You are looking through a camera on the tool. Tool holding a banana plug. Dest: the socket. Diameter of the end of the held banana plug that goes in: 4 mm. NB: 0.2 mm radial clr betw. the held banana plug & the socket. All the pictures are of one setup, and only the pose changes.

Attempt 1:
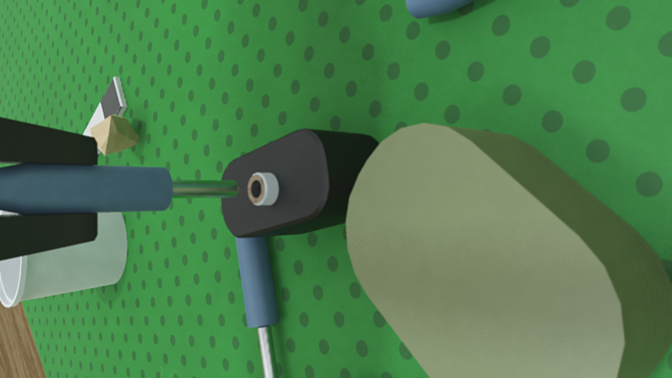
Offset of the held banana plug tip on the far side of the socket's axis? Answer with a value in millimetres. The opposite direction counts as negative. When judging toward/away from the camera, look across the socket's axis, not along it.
0
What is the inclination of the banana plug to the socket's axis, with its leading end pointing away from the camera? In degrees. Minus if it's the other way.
0
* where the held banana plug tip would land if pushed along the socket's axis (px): (256, 189)
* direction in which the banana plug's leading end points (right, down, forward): [0.73, 0.00, 0.68]

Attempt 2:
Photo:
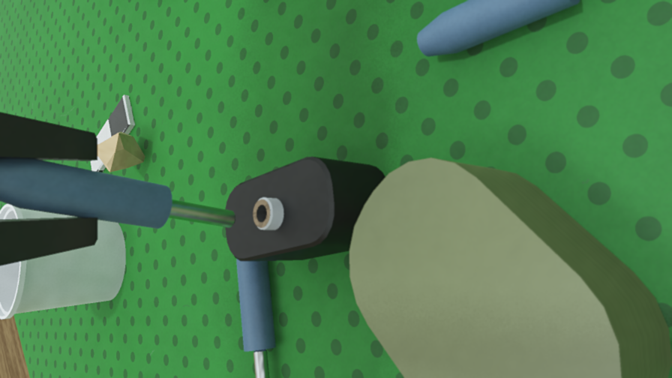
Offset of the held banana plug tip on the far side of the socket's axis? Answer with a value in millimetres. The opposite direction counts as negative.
0
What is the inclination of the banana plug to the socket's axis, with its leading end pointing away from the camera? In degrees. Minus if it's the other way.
+1
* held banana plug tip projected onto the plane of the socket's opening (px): (262, 220)
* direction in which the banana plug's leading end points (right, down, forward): [0.71, 0.18, 0.68]

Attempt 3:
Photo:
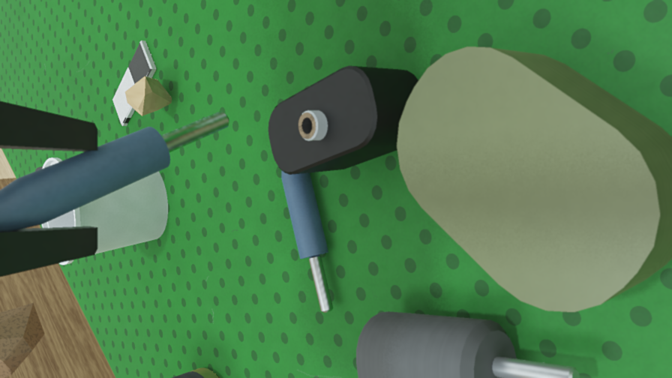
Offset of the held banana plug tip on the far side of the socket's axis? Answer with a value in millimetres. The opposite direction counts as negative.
-2
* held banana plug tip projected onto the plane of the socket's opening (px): (311, 117)
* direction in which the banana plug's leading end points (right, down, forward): [0.67, -0.41, 0.62]

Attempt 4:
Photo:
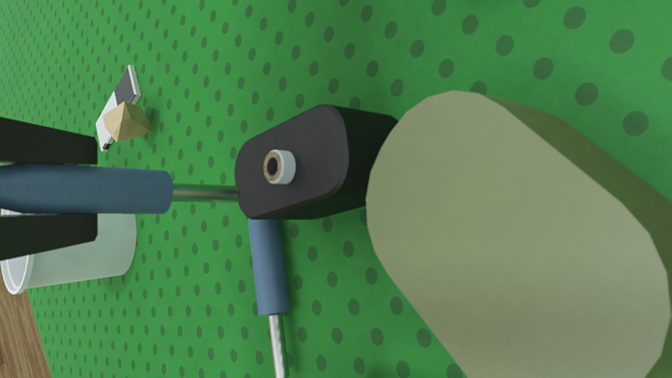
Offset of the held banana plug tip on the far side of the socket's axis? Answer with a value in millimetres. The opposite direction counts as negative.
+5
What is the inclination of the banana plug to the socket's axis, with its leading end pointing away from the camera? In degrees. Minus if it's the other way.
0
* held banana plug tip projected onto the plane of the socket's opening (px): (257, 194)
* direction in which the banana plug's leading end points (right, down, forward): [0.74, 0.03, 0.67]

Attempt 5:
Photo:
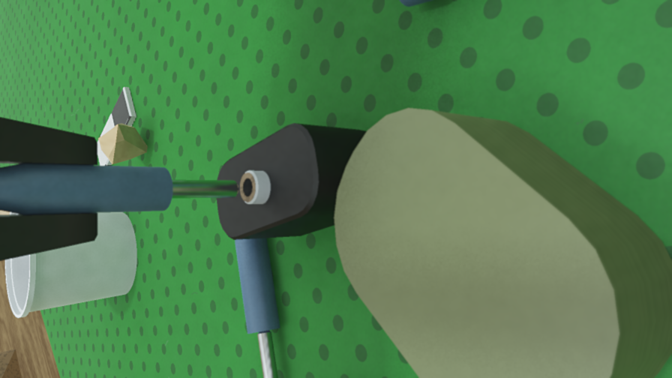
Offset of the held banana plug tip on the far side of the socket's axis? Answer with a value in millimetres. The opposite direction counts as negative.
+2
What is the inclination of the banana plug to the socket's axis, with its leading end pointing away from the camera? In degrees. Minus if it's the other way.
+3
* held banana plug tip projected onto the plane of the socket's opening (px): (244, 189)
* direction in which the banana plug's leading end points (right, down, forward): [0.73, 0.00, 0.68]

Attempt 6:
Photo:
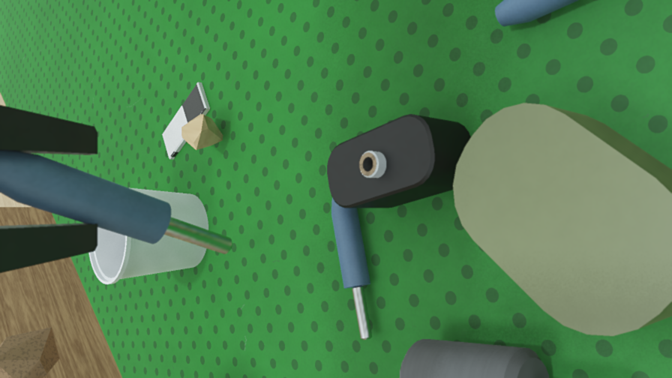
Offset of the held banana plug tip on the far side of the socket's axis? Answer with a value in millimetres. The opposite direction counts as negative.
-4
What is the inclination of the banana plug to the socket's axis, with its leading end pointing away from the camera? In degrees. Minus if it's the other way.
0
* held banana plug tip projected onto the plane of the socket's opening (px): (376, 238)
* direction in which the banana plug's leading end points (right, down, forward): [0.69, 0.34, 0.64]

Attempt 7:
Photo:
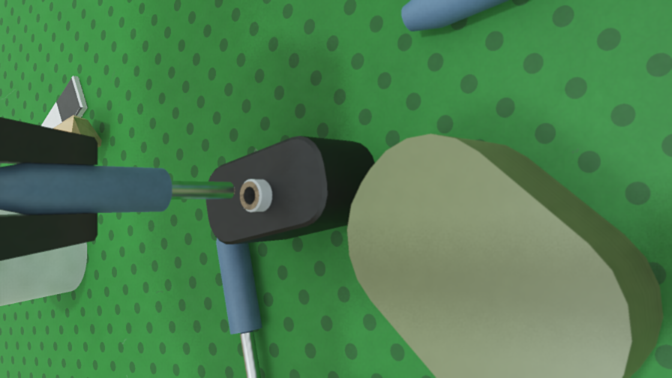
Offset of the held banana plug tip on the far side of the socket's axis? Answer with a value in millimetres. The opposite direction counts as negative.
+1
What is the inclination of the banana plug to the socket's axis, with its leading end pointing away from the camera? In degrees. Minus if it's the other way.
-4
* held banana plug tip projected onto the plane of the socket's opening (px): (247, 190)
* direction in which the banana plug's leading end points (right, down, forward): [0.70, 0.01, 0.72]

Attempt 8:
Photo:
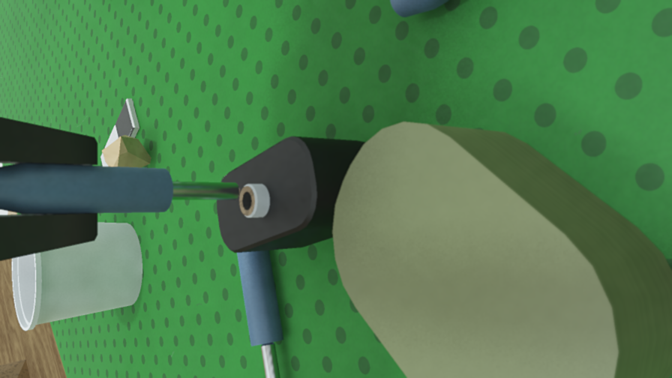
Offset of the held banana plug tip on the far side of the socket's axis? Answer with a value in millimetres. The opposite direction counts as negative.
+1
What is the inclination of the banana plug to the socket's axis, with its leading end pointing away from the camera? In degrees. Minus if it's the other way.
+3
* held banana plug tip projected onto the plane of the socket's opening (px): (244, 191)
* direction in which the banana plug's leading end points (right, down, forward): [0.74, 0.01, 0.67]
